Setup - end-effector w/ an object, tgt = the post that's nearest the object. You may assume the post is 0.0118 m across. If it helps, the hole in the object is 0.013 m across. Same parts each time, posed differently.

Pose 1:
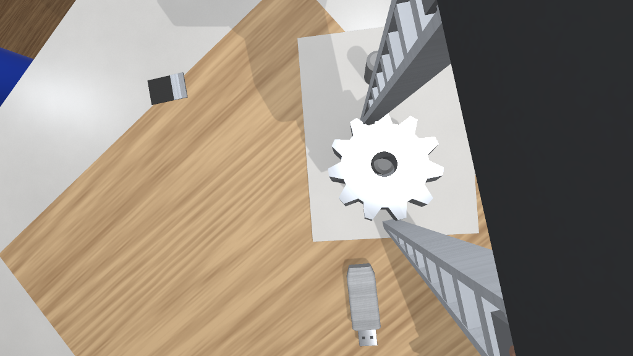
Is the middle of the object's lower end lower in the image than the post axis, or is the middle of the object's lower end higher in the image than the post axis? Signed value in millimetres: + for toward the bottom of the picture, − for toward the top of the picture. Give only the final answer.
3.9

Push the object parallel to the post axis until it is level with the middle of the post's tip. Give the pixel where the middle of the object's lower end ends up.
(380, 170)

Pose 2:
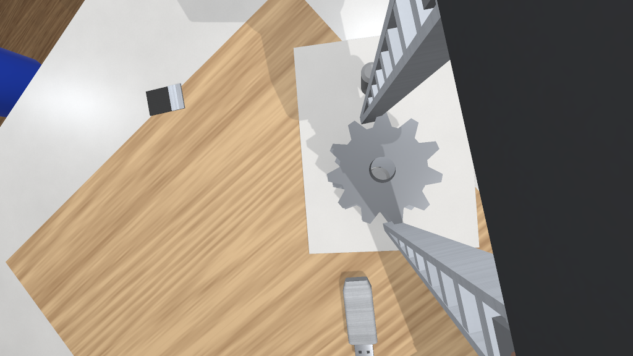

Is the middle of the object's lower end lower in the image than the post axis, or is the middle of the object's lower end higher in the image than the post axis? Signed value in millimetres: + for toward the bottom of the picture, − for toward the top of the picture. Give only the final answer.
-5.5

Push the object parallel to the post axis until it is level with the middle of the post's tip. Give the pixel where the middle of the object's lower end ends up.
(382, 168)

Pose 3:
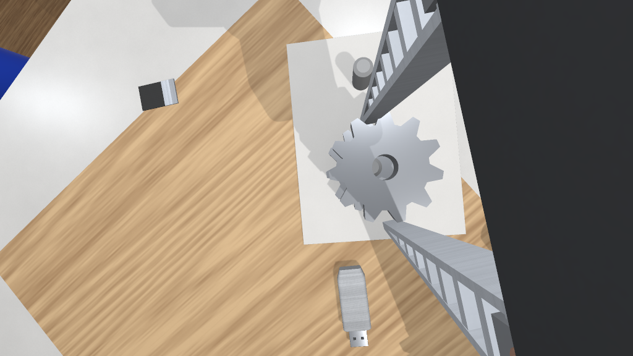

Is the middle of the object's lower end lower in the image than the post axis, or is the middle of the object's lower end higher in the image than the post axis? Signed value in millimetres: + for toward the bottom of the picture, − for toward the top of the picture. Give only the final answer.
0.7

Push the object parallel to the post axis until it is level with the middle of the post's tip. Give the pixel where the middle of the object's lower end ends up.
(379, 168)

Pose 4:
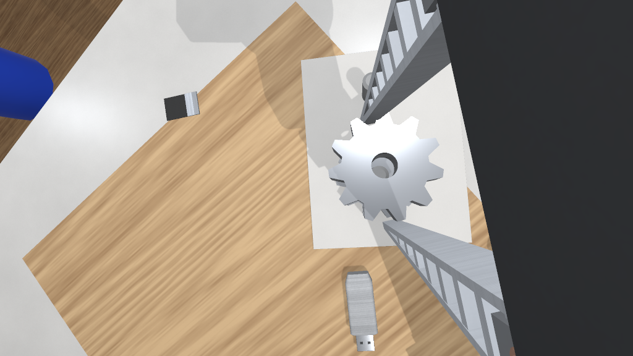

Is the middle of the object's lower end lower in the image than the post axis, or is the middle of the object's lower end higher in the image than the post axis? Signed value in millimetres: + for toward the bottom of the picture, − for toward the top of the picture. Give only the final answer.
-2.4

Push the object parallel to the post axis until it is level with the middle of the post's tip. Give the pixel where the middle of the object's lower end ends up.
(379, 171)

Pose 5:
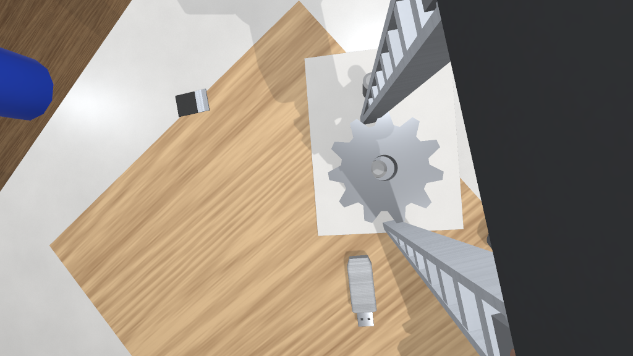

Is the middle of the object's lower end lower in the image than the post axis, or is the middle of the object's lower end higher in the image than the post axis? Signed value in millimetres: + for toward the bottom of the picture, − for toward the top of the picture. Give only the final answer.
0.0

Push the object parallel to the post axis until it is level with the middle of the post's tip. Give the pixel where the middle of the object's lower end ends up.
(378, 168)

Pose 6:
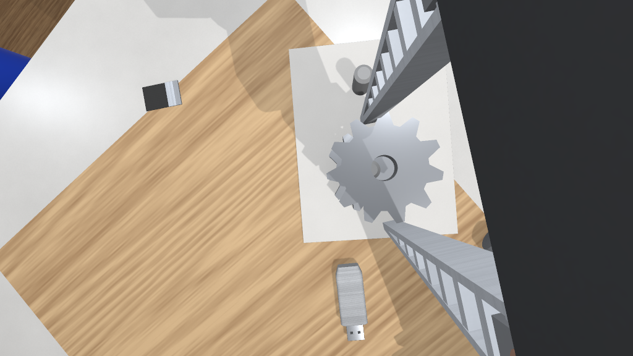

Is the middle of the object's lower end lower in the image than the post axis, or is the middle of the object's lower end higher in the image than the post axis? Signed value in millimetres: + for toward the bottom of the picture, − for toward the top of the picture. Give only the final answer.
-0.6

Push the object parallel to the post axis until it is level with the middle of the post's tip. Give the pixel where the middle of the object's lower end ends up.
(377, 168)

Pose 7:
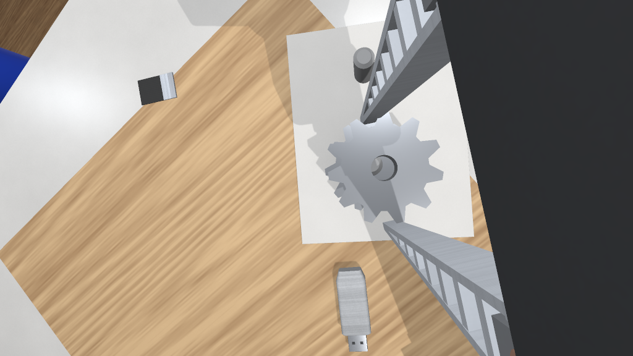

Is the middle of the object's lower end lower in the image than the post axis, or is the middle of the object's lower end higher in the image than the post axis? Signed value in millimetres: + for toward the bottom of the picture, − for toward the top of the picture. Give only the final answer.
2.1

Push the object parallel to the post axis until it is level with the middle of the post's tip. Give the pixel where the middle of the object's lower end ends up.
(382, 168)

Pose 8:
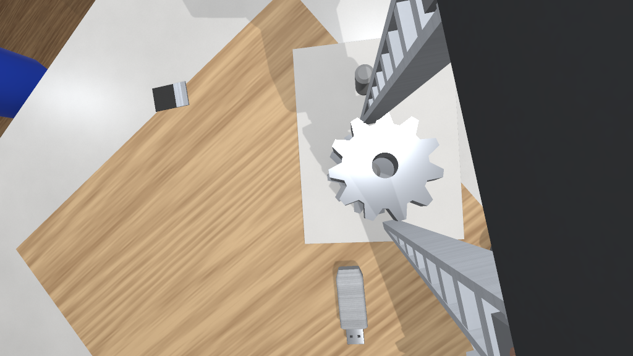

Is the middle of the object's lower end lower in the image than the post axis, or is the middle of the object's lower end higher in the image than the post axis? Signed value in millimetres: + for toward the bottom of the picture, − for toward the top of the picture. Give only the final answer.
-1.4

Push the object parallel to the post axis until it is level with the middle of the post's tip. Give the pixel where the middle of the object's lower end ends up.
(380, 169)
